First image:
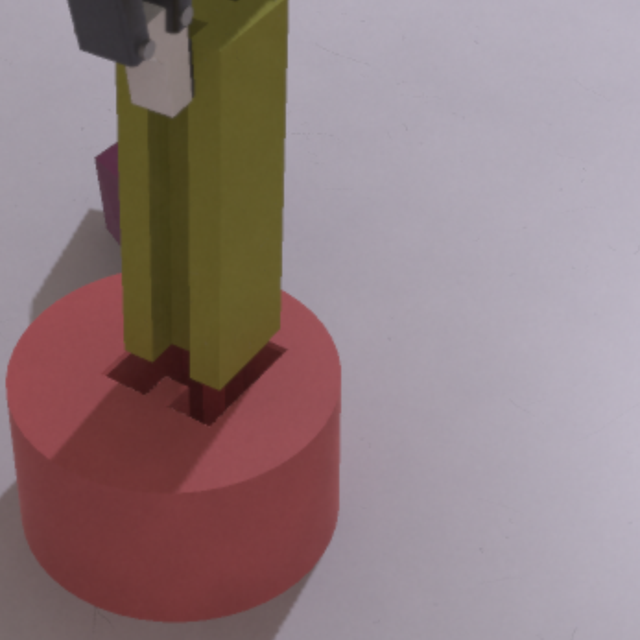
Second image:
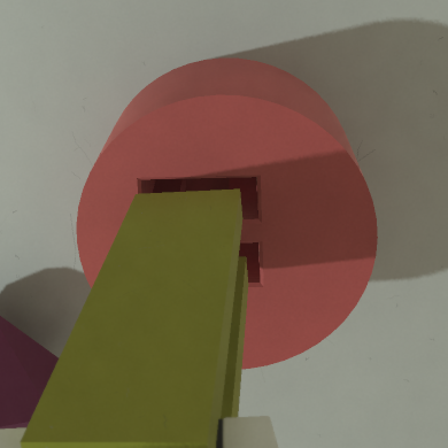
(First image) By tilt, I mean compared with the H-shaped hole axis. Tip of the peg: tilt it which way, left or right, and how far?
1.6° to the right
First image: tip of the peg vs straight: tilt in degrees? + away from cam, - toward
-2.3°
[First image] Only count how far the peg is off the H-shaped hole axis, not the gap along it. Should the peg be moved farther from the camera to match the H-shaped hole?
No
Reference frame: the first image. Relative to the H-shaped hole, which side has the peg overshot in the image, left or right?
Right
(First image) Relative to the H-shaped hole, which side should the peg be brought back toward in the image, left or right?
Left
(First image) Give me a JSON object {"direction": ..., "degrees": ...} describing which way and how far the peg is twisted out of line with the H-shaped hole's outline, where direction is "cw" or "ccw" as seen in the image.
{"direction": "ccw", "degrees": 2.8}
